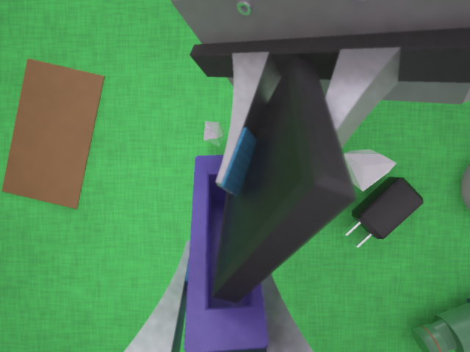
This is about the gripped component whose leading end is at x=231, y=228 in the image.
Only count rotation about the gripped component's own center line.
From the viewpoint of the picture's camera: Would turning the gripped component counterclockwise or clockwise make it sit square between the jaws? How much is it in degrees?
Clockwise, 33 degrees
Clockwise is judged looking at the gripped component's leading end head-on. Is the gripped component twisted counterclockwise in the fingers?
No
